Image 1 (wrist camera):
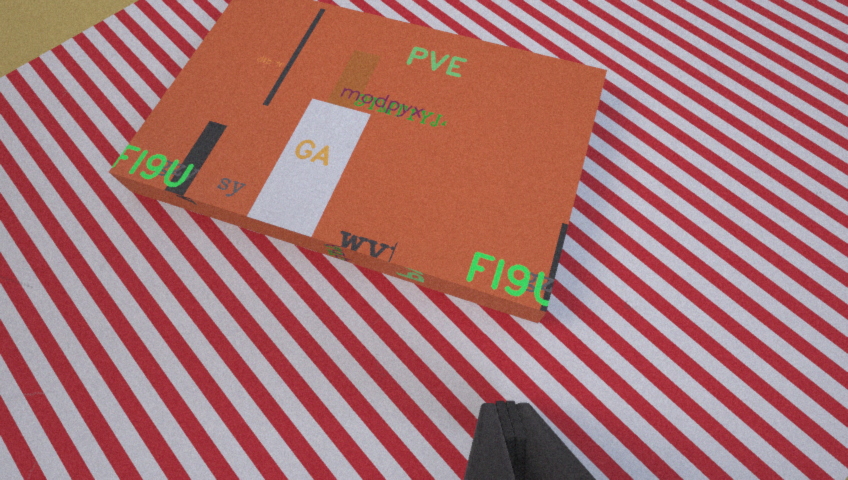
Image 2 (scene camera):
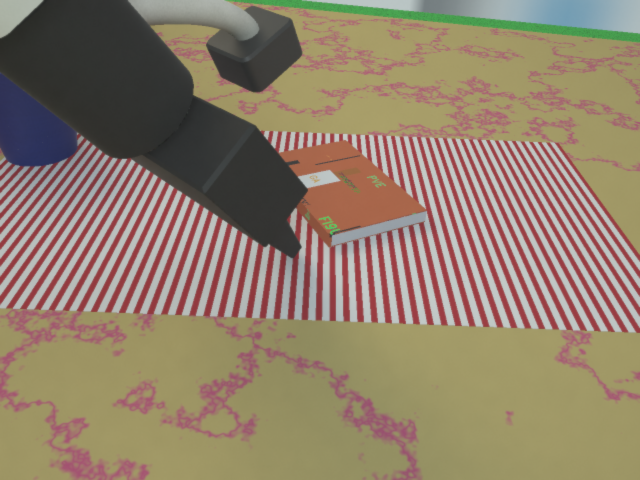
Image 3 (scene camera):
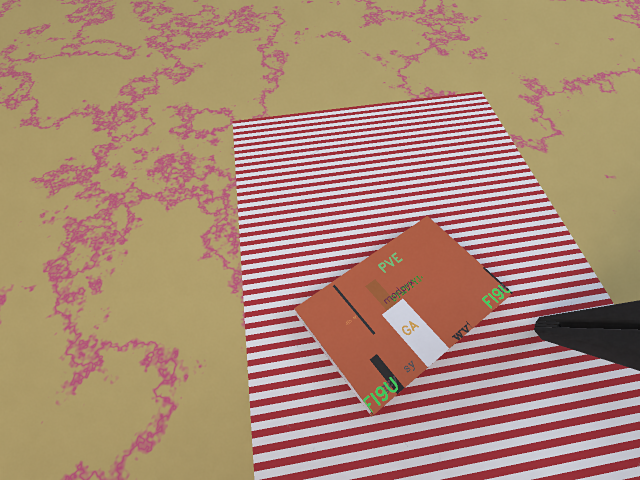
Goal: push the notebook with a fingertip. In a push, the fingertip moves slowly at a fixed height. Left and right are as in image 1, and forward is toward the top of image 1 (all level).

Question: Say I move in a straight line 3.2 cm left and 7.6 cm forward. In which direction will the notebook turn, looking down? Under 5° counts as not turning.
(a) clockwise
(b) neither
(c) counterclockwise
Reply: c

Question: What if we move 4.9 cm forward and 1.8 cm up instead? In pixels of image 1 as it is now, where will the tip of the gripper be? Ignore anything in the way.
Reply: (500, 202)

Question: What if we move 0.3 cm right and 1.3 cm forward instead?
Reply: (511, 366)
